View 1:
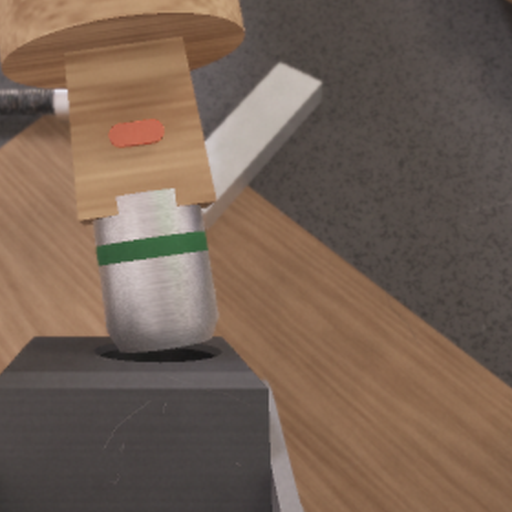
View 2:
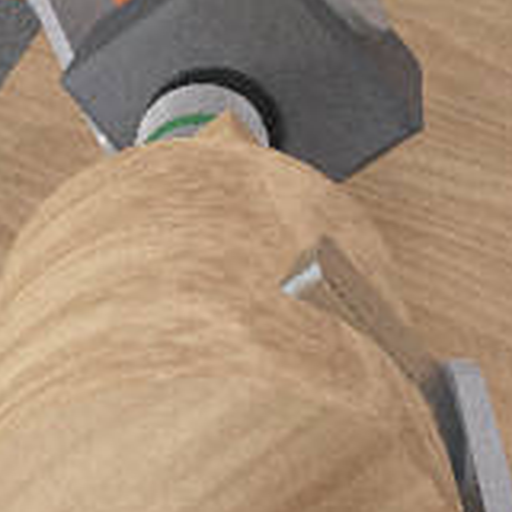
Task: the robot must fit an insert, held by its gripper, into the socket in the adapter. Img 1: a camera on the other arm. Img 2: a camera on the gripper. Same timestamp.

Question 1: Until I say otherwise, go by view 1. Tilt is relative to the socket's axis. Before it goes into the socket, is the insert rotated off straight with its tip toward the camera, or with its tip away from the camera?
It's rotated with its tip toward the camera.
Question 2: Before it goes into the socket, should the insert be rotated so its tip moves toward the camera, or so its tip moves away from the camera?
It should be rotated so its tip moves away from the camera.
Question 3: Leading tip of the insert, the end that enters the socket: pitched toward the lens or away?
Toward the lens
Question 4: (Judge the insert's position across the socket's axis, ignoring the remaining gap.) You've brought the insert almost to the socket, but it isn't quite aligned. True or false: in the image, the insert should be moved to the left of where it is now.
True
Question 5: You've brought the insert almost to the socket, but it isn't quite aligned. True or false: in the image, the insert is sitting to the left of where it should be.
False
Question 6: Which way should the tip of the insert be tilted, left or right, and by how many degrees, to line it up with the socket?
Left, 8 degrees
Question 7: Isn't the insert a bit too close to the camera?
Yes
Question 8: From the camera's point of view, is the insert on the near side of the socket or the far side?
The near side.
